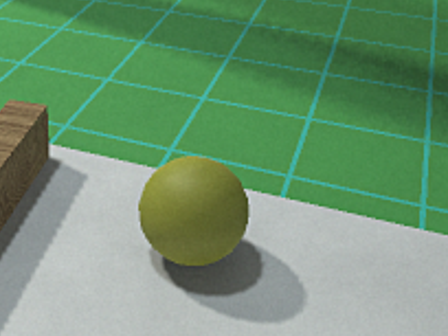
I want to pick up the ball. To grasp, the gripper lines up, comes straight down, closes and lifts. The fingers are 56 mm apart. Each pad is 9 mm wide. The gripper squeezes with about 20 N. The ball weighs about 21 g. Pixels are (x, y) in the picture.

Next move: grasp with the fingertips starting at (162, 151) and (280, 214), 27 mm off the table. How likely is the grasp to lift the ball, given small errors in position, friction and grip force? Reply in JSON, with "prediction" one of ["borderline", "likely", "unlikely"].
{"prediction": "borderline"}
